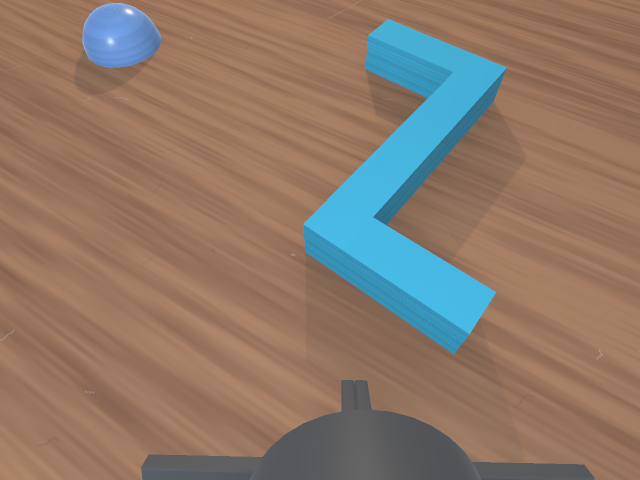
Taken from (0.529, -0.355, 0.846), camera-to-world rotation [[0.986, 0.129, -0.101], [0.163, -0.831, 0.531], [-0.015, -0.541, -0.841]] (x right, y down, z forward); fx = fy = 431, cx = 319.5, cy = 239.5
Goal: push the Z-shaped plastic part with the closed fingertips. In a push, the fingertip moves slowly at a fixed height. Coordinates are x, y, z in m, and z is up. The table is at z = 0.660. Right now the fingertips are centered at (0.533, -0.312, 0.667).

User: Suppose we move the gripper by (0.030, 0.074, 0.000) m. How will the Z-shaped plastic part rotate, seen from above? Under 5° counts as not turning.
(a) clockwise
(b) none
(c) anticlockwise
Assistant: c

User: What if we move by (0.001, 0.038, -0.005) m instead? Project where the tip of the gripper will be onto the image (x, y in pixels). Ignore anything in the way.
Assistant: (364, 313)

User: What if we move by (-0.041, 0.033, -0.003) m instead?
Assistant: (272, 307)
